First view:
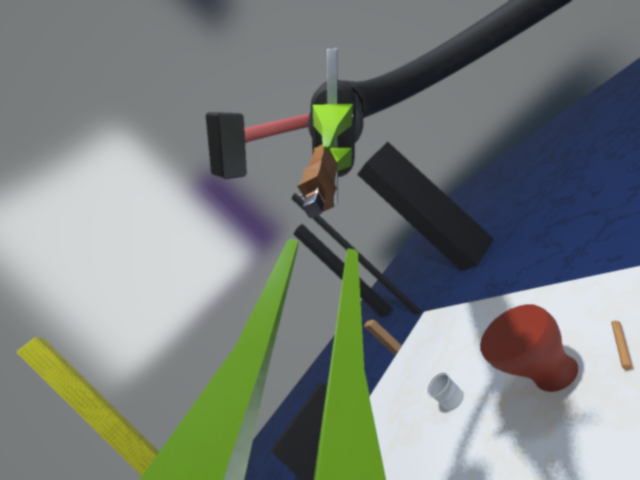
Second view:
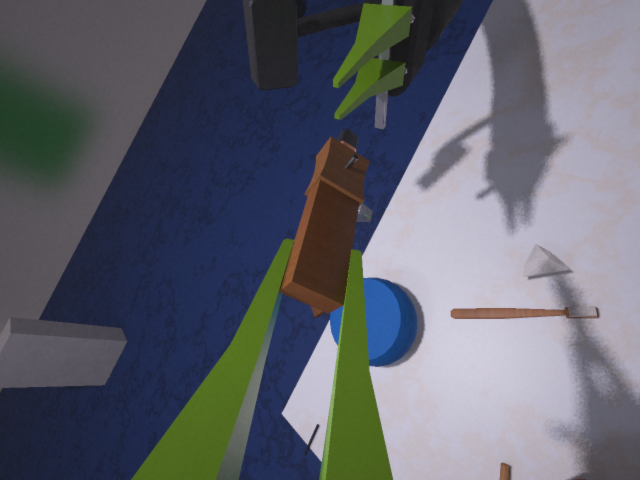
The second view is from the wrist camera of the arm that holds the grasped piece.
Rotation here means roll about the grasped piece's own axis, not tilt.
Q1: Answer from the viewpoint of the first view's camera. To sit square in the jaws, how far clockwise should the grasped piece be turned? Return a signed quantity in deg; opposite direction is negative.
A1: 27

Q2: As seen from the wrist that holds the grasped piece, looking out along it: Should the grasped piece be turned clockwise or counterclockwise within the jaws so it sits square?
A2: Counterclockwise

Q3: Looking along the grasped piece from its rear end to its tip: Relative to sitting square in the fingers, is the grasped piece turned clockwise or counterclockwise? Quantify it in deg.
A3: 27 deg clockwise

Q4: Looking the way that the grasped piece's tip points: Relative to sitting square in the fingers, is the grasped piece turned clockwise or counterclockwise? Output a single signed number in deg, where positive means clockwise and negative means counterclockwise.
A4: 27
